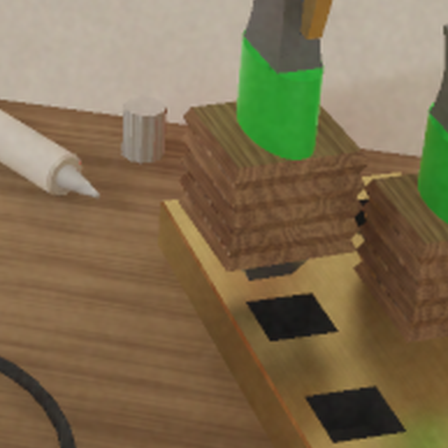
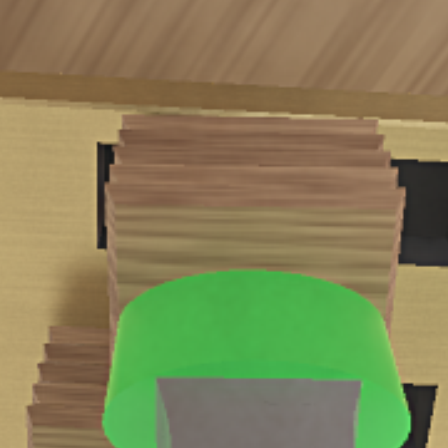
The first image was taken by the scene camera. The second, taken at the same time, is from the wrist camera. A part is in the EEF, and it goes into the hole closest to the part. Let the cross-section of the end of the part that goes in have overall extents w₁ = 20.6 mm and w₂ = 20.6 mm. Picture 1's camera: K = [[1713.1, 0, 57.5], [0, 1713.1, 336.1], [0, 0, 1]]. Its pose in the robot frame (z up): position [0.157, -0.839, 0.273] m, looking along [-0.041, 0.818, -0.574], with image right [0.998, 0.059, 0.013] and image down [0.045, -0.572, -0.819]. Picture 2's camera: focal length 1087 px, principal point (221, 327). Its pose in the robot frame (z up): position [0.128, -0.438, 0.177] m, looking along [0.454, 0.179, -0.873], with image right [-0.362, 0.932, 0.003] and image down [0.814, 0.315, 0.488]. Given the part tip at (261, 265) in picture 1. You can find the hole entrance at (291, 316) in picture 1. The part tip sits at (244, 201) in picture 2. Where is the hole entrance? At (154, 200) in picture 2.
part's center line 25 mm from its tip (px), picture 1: (268, 192)
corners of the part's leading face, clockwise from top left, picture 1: (232, 257), (274, 250), (291, 274), (249, 281)
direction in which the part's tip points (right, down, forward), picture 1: [-0.01, 0.82, 0.57]
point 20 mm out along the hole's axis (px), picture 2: (148, 245)
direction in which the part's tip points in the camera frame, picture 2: [0.00, -0.49, 0.87]
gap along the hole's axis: 8.3 mm
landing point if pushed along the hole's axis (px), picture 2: (243, 183)
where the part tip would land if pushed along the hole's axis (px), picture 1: (259, 289)
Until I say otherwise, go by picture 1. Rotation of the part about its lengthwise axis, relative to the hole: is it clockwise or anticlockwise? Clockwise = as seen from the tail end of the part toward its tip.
anticlockwise
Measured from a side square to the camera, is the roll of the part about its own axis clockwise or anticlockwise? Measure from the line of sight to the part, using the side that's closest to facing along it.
anticlockwise
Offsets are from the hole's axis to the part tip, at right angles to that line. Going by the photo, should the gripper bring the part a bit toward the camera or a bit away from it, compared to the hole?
A bit toward the camera, 13.1 mm.
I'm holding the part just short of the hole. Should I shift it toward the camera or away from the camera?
I should shift it toward the camera.
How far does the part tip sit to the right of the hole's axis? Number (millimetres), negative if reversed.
-10.3
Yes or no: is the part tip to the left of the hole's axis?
yes
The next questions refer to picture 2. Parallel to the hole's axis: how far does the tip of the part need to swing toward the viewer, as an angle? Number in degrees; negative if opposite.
0
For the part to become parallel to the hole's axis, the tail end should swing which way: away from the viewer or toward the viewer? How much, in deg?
0 degrees
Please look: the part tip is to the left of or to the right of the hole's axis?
right
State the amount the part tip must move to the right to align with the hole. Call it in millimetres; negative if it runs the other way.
-16.2
